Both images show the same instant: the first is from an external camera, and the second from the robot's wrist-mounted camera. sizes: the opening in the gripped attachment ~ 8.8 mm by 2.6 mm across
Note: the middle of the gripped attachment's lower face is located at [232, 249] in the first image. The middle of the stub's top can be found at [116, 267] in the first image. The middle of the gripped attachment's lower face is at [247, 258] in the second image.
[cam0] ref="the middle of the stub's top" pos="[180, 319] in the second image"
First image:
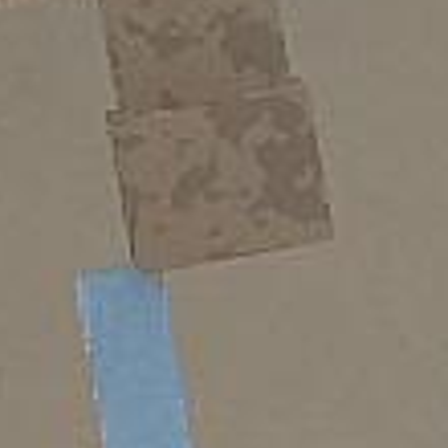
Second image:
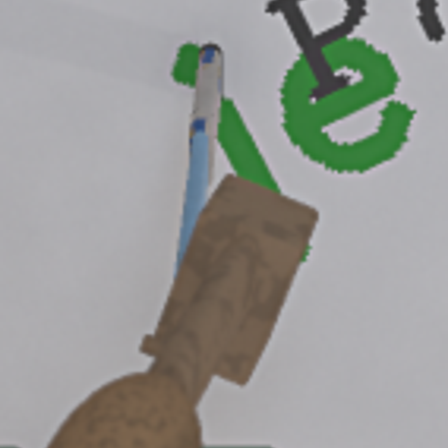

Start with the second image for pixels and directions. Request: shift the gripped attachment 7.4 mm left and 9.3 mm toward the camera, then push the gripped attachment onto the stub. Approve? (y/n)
No. That move goes the wrong way. Tilt the gripped attachment's rear end 10 deg right and 2 deg away from the camera, pivoting on its leading end. Turn it 19 deg counterclockwise, as seen from its rear end. Move the gripped attachment 7.4 mm left and 9.3 mm away from the camera. Then slide it straight on.
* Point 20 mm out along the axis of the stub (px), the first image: [81, 66]
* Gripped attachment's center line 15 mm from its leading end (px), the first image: [204, 92]
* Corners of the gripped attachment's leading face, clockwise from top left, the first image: [131, 259], [324, 223], [336, 239], [138, 276]
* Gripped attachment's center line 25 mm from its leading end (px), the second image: [205, 332]
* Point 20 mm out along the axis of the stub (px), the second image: [172, 390]
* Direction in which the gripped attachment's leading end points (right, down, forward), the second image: [0.20, -0.42, 0.88]
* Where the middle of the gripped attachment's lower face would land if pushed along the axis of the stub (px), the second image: [247, 254]
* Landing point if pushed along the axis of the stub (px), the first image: [234, 262]
